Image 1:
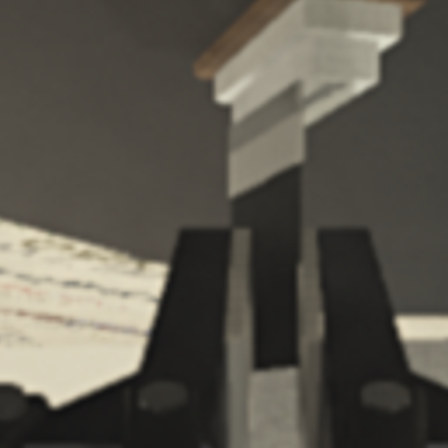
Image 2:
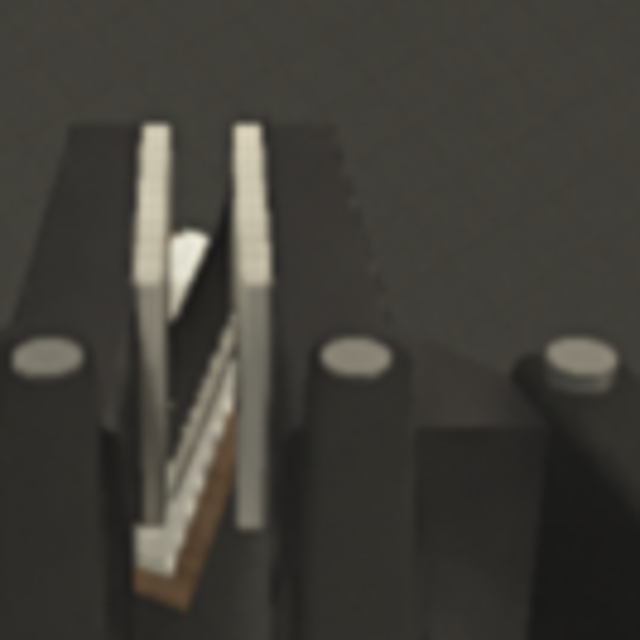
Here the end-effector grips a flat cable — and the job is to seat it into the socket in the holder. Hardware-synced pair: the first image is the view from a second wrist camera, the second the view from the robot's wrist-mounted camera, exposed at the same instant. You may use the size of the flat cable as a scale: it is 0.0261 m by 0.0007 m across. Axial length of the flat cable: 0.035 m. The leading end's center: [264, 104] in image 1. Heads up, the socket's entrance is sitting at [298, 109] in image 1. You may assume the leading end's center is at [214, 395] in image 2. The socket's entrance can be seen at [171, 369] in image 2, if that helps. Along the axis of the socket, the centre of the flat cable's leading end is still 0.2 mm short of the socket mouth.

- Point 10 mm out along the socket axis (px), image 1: [298, 184]
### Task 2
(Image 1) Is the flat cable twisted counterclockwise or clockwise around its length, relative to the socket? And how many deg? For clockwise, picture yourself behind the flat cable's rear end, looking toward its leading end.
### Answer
Clockwise, 2°
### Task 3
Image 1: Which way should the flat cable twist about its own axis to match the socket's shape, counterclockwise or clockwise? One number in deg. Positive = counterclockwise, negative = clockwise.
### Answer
2
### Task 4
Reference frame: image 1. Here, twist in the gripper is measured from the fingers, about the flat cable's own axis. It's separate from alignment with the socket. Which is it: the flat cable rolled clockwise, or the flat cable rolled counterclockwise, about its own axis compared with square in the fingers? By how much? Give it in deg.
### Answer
Clockwise, 20°
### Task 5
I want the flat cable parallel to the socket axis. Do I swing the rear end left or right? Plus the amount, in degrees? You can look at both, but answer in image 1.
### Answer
0°
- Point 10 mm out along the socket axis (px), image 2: [171, 323]
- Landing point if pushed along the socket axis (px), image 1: [264, 103]
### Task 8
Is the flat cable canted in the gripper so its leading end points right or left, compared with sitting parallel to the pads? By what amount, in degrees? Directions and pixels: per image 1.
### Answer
0°
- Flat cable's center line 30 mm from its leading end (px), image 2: [216, 248]
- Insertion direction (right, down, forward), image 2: [-0.01, 0.51, 0.86]
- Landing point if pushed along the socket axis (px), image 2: [214, 396]
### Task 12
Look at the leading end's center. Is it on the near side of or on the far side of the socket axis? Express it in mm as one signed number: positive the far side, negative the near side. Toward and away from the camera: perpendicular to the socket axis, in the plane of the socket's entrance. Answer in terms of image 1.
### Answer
-3
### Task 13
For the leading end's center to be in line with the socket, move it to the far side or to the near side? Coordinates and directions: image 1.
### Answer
Far side
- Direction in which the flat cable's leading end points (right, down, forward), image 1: [0.00, -1.00, 0.07]
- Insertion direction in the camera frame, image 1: [0.01, -1.00, 0.07]
